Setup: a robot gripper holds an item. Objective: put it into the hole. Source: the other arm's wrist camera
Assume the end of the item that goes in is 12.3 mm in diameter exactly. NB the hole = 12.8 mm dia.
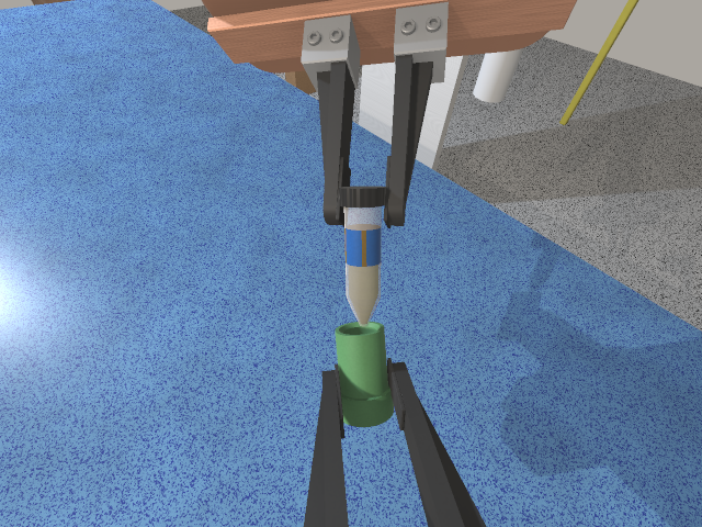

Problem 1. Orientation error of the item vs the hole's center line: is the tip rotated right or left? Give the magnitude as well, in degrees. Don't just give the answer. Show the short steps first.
Tip at [363, 324]
30 mm back along its center line: [362, 244]
If it were straight, that would be at [357, 242]
The difference has a component of 4.9 px right
At about 2.86 px/mm, that's 4.9 / 2.86 = 1.7 mm
Its rear end leans asin(1.7 / 30) = 3° that way, so its tip points left
Final answer: Left, 3°

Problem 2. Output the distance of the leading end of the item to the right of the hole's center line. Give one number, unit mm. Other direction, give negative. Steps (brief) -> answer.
Tip at [363, 324], hole at [359, 328]
Gap along the axis ≈ 1.9 mm
Pushed straight in, it lands at [364, 329]
Its miss has a component of 4.5 px right
Scale that way ≈ 2.69 px/mm
Offset = 4.5 / 2.69 = 1.7 mm
Final answer: 1.7

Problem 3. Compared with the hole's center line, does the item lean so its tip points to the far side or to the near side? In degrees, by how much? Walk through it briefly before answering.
If it were straight, the item would be seen about 74° from end-on
It's seen about 63° from end-on
Its rear end leans 74 - 63 = 11° to the near side, so its tip points to the far side
Final answer: Far side, 11°

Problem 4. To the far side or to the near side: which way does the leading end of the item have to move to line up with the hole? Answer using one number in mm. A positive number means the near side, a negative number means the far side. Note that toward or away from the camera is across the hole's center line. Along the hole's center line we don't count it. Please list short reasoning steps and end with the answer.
Tip at [363, 324], hole at [359, 328]
Gap along the axis ≈ 1.9 mm
Pushed straight in, it lands at [364, 329]
Its miss has a component of 2.0 px to the near side
Scale that way ≈ 0.8 px/mm
Offset = 2.0 / 0.8 = 2.5 mm
Final answer: -2.5
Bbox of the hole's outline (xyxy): [342, 323, 376, 333]
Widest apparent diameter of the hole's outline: 34 px
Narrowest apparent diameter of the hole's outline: 10 px
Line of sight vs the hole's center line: 73°
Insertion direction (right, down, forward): [0.08, 0.99, 0.09]
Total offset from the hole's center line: 3.0 mm
